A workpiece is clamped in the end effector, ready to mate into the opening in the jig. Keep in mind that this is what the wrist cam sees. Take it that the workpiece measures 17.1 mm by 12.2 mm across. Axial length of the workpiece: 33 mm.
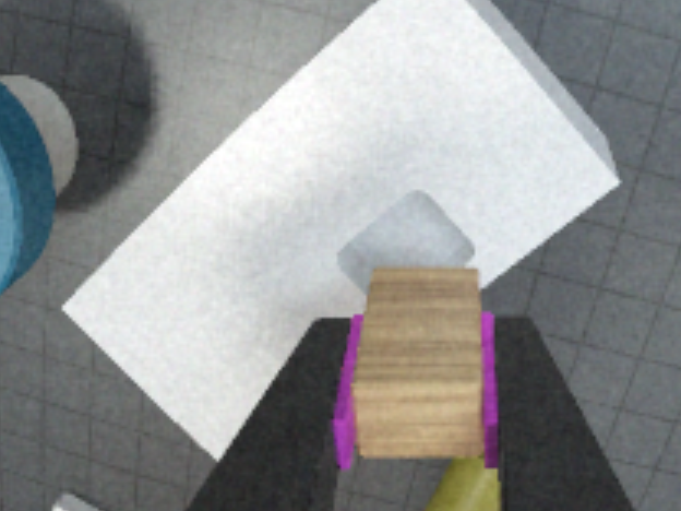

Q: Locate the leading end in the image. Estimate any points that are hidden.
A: (426, 299)
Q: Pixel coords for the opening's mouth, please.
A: (404, 255)
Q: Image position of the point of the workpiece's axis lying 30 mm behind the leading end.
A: (419, 409)
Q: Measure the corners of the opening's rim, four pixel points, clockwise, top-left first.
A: (329, 257), (418, 183), (481, 252), (392, 322)
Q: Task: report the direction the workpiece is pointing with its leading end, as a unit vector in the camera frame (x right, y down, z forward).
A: [-0.03, -0.45, 0.89]
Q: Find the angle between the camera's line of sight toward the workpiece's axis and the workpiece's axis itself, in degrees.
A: 29°
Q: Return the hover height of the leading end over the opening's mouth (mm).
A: 11.0 mm
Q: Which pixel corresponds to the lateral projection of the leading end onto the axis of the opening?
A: (396, 281)
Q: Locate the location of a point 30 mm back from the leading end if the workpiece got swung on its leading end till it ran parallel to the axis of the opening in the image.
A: (403, 394)
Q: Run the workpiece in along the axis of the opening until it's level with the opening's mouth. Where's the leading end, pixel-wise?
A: (432, 272)
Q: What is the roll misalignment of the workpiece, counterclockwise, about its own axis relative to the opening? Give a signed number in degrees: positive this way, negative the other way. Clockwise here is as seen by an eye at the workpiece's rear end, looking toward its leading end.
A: -40
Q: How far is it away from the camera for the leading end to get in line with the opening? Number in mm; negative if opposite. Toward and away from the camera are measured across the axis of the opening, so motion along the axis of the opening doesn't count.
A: -1.7
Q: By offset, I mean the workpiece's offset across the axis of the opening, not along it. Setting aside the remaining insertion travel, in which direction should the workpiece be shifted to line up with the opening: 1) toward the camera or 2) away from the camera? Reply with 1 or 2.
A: 1
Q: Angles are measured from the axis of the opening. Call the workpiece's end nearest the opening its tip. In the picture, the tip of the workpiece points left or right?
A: left
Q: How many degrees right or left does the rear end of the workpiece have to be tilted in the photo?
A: 5° left.
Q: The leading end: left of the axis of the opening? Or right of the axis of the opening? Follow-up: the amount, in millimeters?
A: Right, 5.5 mm
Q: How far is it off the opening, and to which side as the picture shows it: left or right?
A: 5.5 mm to the right
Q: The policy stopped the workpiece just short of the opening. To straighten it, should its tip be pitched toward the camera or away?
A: Its tip should be pitched away from the camera.
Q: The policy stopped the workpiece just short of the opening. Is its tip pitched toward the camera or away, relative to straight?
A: Its tip is pitched toward the camera.
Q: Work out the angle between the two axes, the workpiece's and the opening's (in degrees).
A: 6°
